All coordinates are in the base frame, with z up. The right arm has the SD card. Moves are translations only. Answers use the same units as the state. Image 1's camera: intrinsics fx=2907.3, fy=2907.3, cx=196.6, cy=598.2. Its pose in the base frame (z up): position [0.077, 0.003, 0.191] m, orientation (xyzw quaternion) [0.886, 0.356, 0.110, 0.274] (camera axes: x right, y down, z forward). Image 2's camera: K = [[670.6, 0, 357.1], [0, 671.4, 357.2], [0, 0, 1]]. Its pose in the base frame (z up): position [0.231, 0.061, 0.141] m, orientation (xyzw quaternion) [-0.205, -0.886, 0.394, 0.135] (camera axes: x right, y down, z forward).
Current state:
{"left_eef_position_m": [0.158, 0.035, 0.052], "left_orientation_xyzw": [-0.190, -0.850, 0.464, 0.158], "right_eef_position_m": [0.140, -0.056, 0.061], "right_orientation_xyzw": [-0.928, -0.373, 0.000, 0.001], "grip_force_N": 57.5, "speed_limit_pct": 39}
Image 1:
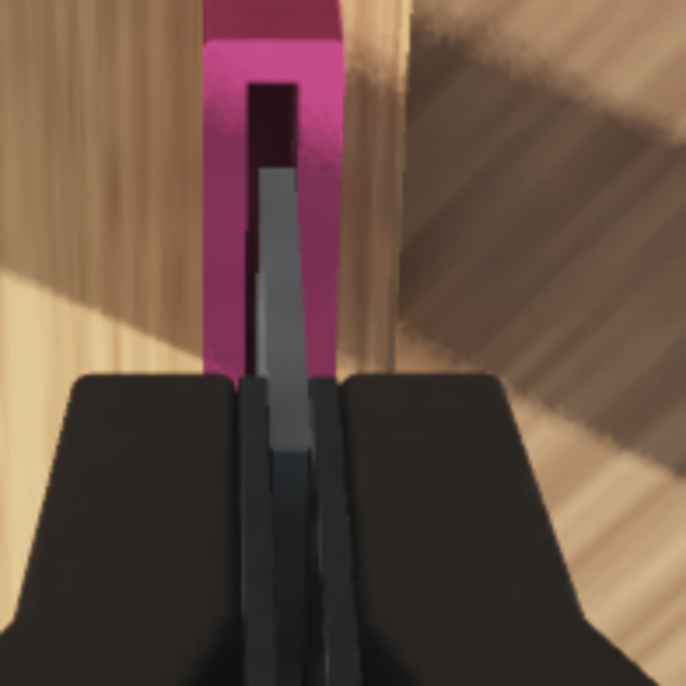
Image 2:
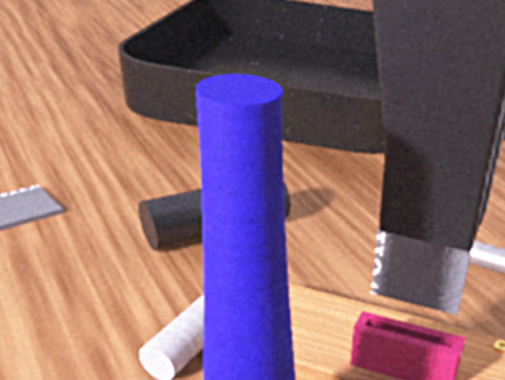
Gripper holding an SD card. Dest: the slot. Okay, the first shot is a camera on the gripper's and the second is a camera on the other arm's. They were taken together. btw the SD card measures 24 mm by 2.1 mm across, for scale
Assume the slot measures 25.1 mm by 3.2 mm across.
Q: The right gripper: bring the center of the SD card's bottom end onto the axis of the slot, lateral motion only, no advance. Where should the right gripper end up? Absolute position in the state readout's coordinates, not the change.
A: [0.140, -0.056, 0.061]
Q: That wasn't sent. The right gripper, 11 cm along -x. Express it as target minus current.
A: [-0.110, 0.000, 0.000]
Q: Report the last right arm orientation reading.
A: [-0.928, -0.373, 0.000, 0.001]
